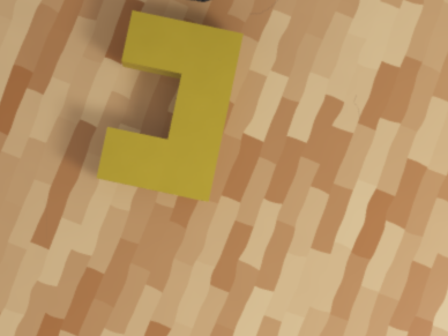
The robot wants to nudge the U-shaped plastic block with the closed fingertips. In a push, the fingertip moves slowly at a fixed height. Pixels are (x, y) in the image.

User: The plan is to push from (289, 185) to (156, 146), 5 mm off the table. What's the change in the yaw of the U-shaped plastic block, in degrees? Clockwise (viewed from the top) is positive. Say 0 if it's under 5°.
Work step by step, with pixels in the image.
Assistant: In the image, it goes mostly left.
The center of mass is at (176, 108).
The push's line passes below the center of mass.
Pushing left, below the center of mass, turns it clockwise.
Answer: 32
